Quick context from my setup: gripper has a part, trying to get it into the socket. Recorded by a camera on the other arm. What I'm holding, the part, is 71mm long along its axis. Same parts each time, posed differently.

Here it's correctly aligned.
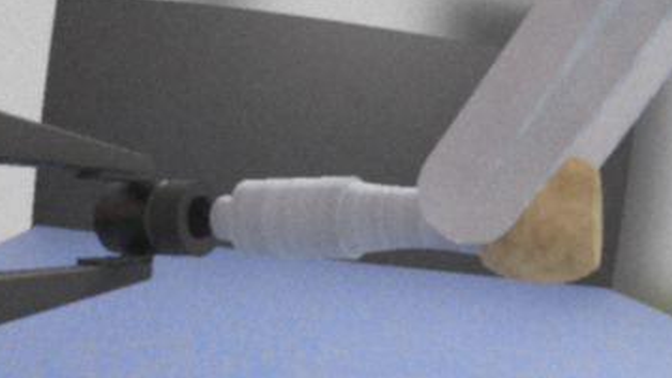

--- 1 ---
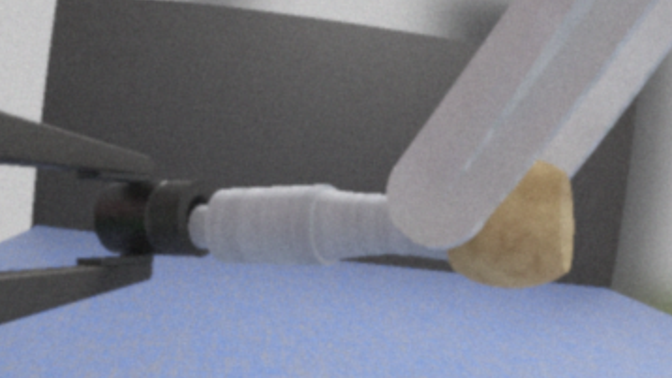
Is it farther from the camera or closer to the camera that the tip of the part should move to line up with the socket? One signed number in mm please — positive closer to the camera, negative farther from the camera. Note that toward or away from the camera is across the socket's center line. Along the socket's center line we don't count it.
0
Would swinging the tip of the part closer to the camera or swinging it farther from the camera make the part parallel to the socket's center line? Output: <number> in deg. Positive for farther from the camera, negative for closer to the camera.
0
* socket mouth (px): (201, 218)
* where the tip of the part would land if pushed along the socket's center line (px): (200, 227)

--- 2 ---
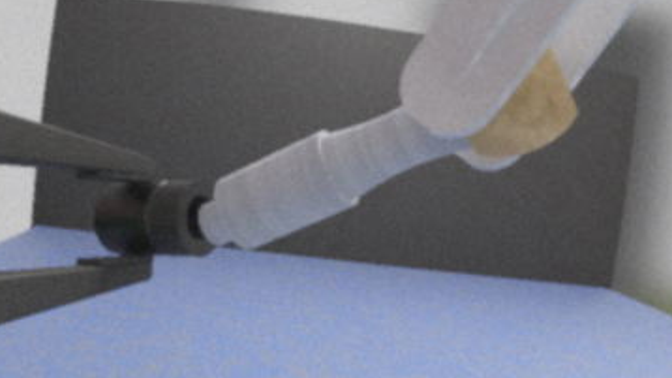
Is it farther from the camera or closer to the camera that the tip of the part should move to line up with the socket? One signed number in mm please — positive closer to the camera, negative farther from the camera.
-2
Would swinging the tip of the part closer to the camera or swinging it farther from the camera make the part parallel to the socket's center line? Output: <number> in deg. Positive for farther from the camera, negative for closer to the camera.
+5
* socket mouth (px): (201, 218)
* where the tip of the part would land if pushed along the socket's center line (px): (194, 225)

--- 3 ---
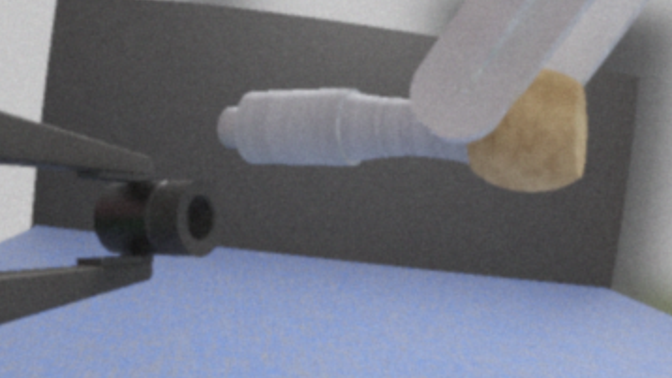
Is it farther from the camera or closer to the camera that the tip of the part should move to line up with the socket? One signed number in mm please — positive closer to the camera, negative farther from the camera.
+8
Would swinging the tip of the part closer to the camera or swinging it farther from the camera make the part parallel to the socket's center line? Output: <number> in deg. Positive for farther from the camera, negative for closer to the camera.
-1
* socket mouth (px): (201, 218)
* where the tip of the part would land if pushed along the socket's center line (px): (220, 128)

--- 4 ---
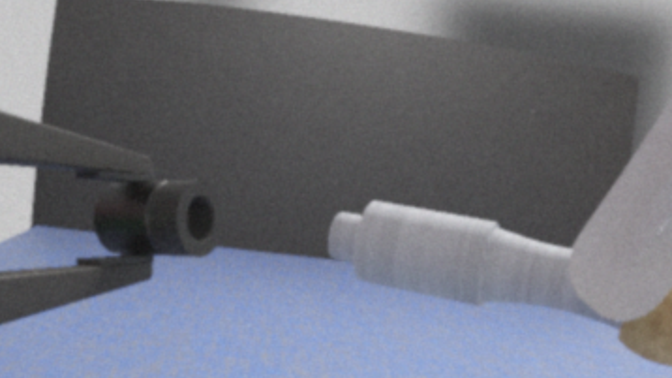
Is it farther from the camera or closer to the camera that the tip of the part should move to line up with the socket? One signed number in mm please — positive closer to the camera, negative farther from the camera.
+2
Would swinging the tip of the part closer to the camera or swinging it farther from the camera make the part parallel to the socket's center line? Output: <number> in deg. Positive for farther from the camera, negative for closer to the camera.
+4
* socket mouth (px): (201, 218)
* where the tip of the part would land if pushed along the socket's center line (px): (208, 233)
